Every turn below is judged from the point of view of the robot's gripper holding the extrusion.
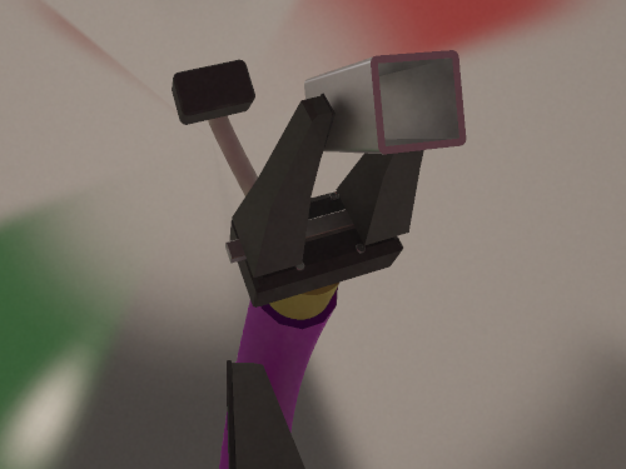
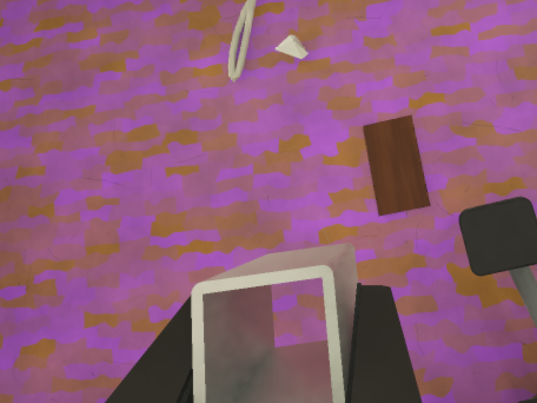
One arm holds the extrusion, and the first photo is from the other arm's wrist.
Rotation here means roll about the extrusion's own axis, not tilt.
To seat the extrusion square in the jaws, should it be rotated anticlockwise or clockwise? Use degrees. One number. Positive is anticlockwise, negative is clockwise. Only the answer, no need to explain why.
-8
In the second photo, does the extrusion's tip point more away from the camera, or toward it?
Away
